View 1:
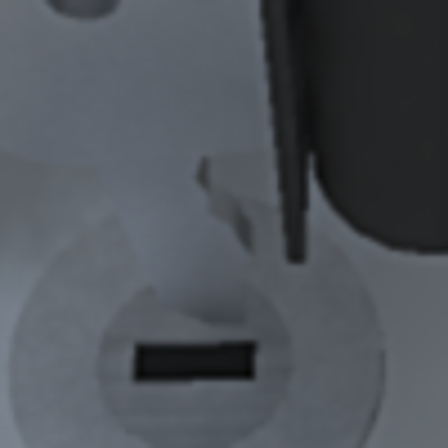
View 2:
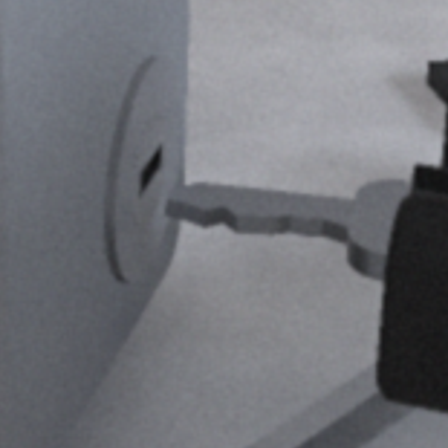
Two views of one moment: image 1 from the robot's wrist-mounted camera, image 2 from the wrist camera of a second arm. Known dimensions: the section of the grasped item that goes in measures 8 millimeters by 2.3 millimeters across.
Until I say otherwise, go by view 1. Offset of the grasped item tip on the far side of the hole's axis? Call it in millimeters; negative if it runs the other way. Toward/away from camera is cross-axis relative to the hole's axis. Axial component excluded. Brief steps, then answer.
View 1: tip at (230, 309), hole at (194, 362)
View 2: tip at (167, 202), hole at (150, 169)
Let g be the gap along the axis, d the offset away from view 1's camera, and s the offset to the right in view 1
s ≈ 3.4 mm
In view 1 it looks 2.7 mm out along the axis: 0.47 g + 0.88 d - 0.02 s = 2.7
In view 2 it looks 2.5 mm out along the axis: 0.97 g + 0.17 d - 0.19 s = 2.5
Solving: g = 3.0 mm, d = 1.6 mm
So: 1.6
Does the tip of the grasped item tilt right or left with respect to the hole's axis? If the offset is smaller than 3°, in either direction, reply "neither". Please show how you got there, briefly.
Tip at (230, 309)
30 mm back along its center line: (114, 41)
If it were straight, that would be at (159, 39)
The difference has a component of 43.9 px left
At about 18.37 px/mm, that's 43.9 / 18.37 = 2.4 mm
Its rear end leans asin(2.4 / 30) = 5° that way, so its tip points right
So: Right
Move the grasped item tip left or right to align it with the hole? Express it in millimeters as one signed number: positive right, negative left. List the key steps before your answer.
Tip at (230, 309), hole at (194, 362)
Gap along the axis ≈ 3.0 mm
Pushed straight in, it lands at (235, 330)
Its miss has a component of 48.4 px right
Scale that way ≈ 14.17 px/mm
Offset = 48.4 / 14.17 = 3.4 mm
So: -3.4
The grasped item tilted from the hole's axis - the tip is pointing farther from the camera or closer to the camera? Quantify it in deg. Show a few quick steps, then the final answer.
If it were straight, the grasped item would be seen about 29° from end-on
It's seen about 31° from end-on
Its rear end leans 31 - 29 = 2° farther from the camera, so its tip points closer to the camera
So: Closer, 2°
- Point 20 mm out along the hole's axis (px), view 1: (146, 209)
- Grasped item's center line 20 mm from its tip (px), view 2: (341, 222)
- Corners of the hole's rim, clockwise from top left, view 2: (161, 143), (160, 166), (138, 197), (139, 173)
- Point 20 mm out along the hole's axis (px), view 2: (319, 195)
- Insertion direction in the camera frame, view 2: [-0.95, -0.13, 0.27]
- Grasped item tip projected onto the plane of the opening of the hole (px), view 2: (142, 198)
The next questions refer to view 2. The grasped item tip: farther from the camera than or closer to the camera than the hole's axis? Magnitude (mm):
Closer, 1.4 mm
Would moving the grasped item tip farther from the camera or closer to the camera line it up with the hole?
Farther
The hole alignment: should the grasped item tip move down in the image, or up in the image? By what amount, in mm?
Up, 3.5 mm
